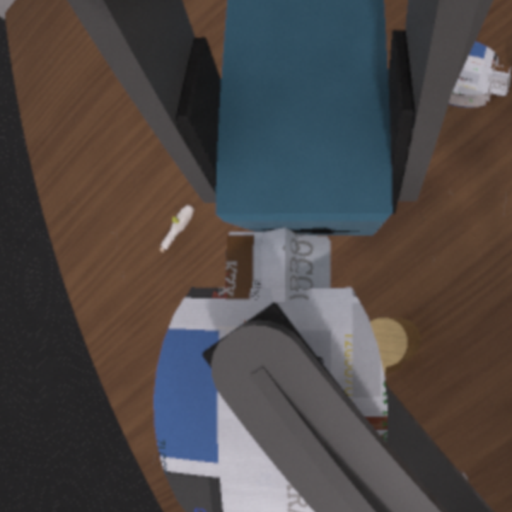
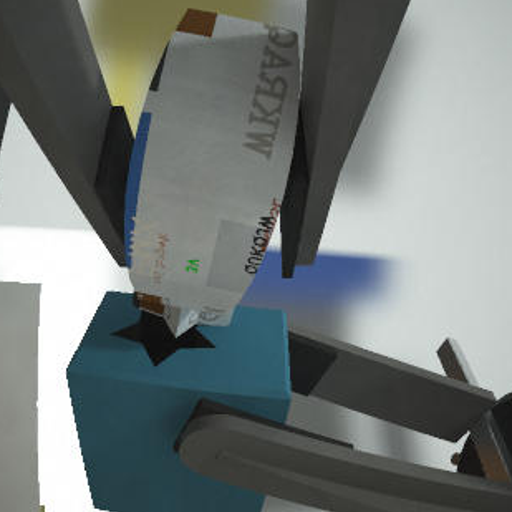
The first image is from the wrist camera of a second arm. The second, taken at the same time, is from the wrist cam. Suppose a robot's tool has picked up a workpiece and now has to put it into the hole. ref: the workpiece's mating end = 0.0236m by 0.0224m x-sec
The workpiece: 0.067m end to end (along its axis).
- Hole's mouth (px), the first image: (310, 231)
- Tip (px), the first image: (277, 237)
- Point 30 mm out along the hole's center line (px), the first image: (310, 356)
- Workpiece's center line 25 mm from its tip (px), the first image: (275, 345)
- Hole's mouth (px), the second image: (165, 330)
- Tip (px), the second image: (182, 308)
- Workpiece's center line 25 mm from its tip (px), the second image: (201, 215)
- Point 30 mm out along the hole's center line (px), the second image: (168, 210)
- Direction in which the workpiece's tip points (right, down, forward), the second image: [-0.21, 0.84, 0.50]
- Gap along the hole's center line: 2 mm
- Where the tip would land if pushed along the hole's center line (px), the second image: (182, 313)
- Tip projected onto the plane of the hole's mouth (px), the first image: (277, 230)
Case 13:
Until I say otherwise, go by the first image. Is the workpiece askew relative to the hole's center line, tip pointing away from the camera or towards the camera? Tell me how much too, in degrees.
7° away
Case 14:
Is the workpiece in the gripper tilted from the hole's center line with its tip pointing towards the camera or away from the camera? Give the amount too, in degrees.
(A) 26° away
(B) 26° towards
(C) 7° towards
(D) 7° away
D
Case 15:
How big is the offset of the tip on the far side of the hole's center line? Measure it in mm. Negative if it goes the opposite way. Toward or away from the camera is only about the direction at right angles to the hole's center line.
-2
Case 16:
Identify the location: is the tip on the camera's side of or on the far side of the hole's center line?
Camera's side
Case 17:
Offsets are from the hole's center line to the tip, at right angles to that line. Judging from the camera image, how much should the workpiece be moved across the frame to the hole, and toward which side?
8 mm toward the right
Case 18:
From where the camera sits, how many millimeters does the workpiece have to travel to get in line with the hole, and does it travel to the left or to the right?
8 mm, to the right
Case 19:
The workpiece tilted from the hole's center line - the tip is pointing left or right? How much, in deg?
0°
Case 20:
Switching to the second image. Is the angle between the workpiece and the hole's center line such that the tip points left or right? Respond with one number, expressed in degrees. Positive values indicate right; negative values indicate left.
-7
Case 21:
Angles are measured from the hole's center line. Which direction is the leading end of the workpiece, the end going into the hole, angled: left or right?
left
